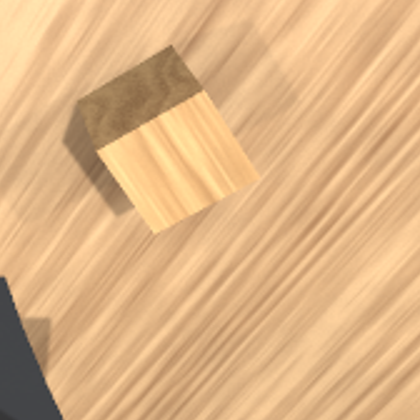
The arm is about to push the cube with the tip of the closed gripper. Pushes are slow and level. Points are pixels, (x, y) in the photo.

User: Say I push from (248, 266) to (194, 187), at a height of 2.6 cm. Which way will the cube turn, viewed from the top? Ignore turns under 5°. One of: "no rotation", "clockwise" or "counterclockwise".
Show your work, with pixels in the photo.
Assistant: In the photo, it goes mostly up.
The center of mass is at (163, 137). Projected to the push's height, it's at (173, 155).
The push's line passes through the center of mass.
Pushing up, through the center of mass, slides it with almost no turn.
Answer: no rotation
